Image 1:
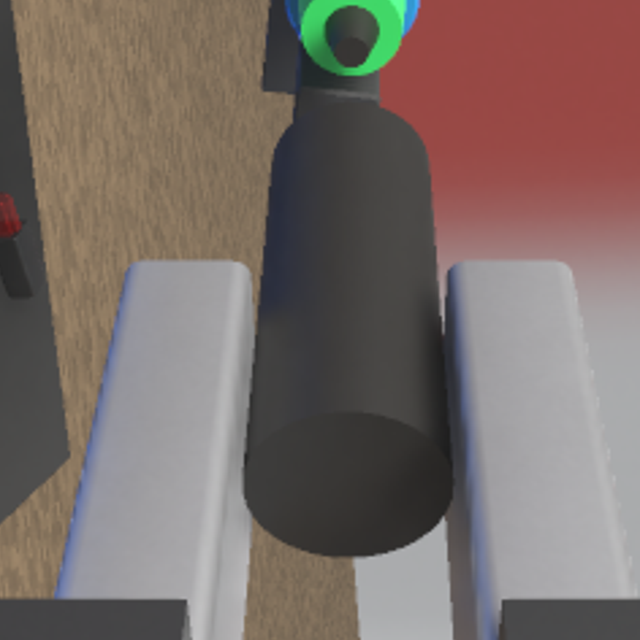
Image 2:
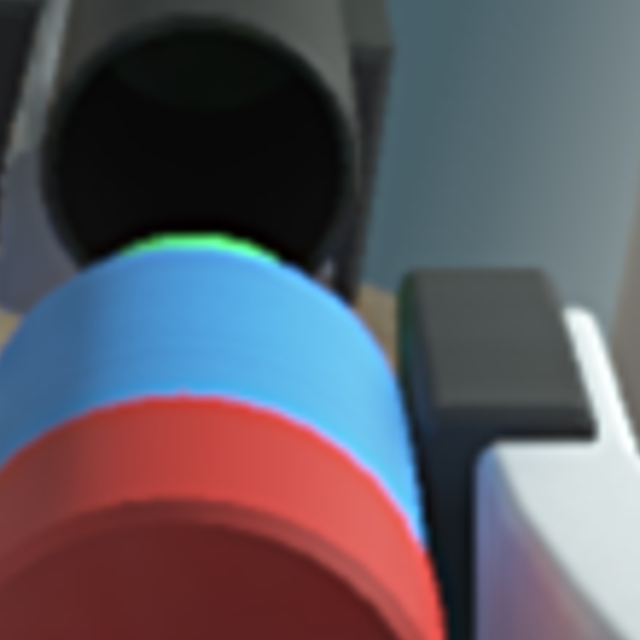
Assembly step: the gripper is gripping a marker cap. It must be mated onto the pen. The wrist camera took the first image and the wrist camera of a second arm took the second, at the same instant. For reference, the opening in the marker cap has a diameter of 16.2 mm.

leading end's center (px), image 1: (350, 169)
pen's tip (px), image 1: (351, 52)
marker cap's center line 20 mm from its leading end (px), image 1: (349, 276)
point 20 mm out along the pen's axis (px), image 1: (350, 133)
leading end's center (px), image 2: (199, 169)
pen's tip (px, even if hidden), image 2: (193, 335)
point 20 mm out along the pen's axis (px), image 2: (197, 211)
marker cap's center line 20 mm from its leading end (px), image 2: (202, 77)
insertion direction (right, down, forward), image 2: [0.00, 0.18, -0.98]
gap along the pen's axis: 27.8 mm
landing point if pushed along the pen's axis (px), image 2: (193, 335)
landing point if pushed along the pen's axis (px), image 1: (351, 52)
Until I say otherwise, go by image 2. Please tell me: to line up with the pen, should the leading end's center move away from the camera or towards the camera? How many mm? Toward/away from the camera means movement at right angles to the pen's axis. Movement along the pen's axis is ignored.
0.0 mm
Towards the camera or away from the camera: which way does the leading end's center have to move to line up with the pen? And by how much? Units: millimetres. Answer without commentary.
0.0 mm
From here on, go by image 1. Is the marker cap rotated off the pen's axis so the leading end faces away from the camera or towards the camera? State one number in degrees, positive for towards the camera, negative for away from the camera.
0
